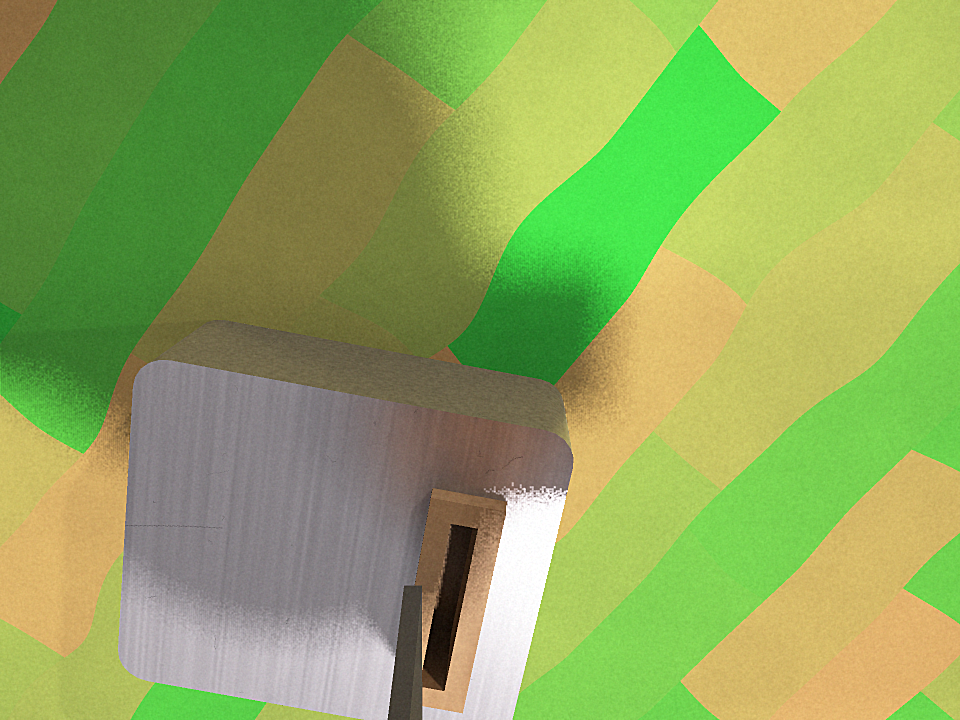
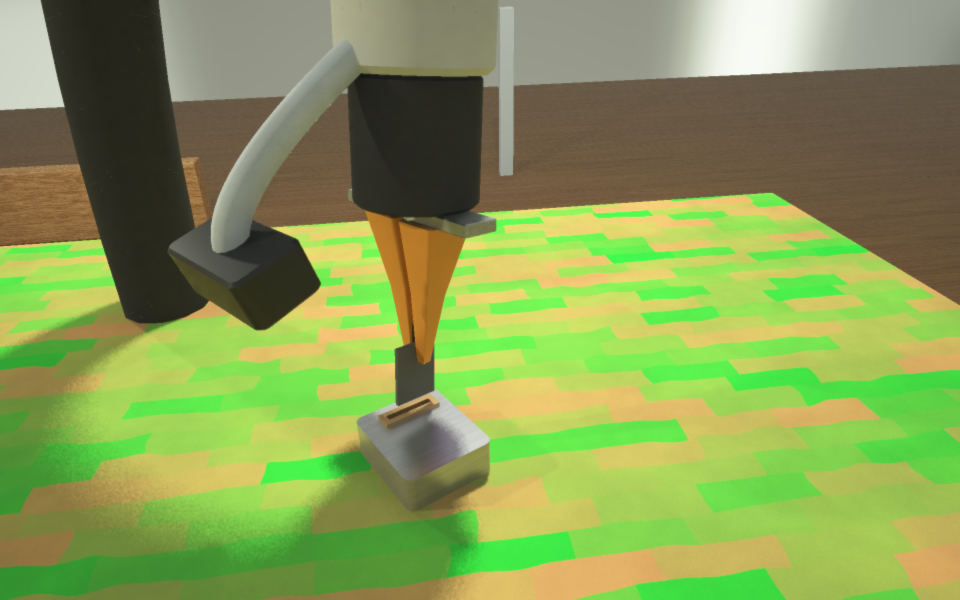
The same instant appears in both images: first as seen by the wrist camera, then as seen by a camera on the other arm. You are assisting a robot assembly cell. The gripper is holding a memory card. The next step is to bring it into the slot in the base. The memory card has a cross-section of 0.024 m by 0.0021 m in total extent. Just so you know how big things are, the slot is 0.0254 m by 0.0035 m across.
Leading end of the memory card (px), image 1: (413, 661)

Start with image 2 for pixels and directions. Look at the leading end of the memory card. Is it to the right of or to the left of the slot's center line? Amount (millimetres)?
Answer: 3.8 mm right
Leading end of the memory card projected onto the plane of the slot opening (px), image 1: (420, 622)
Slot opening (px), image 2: (409, 408)

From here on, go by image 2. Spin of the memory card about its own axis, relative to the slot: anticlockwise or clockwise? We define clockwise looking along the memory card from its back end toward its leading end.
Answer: Anticlockwise

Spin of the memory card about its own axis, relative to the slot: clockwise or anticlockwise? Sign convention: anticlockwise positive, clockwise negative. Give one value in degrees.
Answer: 9
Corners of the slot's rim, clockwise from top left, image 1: (450, 523), (478, 528), (444, 691), (419, 686)

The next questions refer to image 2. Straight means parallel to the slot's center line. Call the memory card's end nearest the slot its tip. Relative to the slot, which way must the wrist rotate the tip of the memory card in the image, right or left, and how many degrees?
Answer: Right, 4 degrees
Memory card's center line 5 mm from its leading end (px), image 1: (410, 693)

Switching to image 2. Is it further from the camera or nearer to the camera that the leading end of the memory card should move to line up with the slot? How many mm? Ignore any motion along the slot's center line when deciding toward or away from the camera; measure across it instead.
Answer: 1.6 mm further
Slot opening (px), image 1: (447, 610)
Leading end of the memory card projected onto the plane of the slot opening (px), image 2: (416, 409)
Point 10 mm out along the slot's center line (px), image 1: (441, 660)
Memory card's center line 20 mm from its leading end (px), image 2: (415, 363)
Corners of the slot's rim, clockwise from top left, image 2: (386, 416), (428, 398), (431, 401), (389, 419)
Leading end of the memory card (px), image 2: (415, 397)
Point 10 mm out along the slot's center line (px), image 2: (407, 393)

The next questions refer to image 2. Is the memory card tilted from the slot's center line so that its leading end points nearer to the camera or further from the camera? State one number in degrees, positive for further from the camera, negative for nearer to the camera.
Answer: -6

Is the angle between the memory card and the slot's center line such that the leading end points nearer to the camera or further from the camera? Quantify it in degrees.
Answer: 6 degrees nearer
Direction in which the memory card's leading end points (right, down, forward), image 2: [-0.03, 0.93, 0.38]
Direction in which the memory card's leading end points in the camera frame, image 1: [-0.01, -0.41, 0.91]

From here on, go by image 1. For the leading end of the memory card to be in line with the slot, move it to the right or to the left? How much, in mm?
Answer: 3.3 mm right

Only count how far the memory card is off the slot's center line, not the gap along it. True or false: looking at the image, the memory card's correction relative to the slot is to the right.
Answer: True
